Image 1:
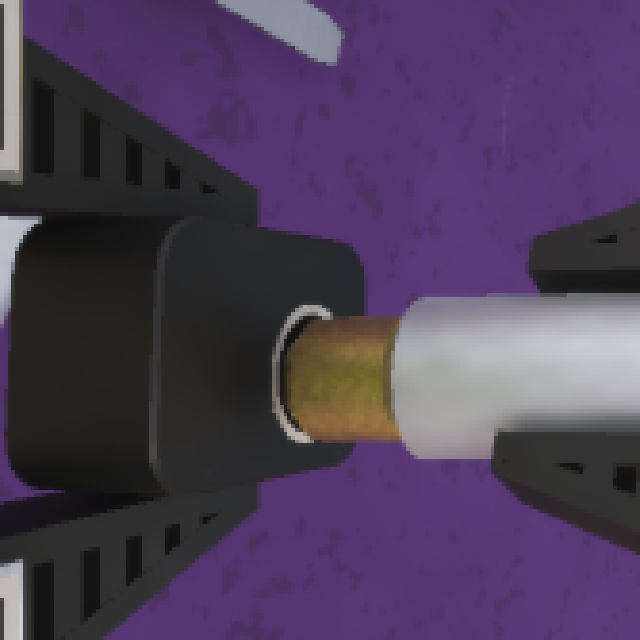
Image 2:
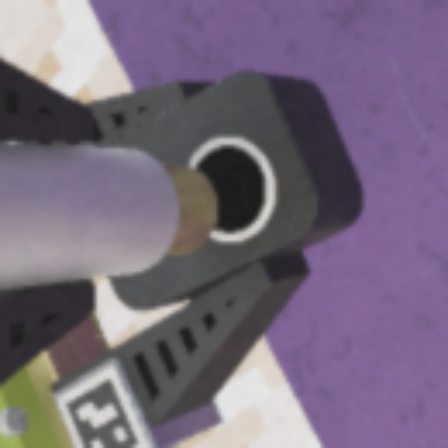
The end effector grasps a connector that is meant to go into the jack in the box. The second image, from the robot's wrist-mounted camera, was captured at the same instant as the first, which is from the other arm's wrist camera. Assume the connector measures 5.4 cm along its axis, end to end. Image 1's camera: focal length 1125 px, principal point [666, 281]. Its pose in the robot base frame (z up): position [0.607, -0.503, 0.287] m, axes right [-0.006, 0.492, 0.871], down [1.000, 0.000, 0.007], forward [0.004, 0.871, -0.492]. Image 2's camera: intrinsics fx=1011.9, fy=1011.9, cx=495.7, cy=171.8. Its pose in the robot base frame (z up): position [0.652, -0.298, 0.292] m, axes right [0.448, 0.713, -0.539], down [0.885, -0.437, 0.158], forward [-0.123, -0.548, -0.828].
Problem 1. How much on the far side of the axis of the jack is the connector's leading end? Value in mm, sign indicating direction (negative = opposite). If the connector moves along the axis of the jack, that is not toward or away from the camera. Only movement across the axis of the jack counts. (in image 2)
6

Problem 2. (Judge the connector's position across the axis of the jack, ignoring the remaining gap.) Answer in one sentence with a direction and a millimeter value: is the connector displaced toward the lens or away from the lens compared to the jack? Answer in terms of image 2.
It is displaced 6 mm away from the lens.

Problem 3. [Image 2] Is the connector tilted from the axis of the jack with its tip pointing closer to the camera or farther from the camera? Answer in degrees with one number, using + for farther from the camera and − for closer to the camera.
1

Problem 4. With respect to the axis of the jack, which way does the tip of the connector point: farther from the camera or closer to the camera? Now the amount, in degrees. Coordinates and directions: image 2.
farther, 1°

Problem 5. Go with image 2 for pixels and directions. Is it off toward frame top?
No

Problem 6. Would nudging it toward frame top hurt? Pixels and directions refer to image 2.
No

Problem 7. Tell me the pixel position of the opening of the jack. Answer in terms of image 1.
[310, 373]

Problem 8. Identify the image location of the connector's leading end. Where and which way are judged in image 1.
[305, 379]

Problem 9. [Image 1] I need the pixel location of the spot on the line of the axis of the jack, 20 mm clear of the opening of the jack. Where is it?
[474, 377]

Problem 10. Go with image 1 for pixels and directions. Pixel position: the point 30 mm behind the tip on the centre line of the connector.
[572, 376]

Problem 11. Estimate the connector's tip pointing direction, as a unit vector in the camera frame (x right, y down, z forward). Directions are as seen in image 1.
[-0.98, 0.03, 0.20]

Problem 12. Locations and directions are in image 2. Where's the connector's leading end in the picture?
[186, 209]

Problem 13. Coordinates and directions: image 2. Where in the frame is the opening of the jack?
[228, 189]

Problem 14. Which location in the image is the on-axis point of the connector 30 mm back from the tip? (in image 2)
[38, 214]

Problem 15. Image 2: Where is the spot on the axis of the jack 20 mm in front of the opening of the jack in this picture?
[142, 195]

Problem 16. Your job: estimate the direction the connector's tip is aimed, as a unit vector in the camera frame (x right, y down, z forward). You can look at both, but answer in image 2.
[0.31, 0.01, 0.95]

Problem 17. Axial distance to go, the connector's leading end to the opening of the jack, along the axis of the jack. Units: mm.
3 mm

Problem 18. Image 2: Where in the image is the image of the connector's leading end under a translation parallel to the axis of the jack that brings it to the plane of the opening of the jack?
[198, 208]

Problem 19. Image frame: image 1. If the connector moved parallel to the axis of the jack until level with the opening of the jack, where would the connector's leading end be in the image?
[280, 378]
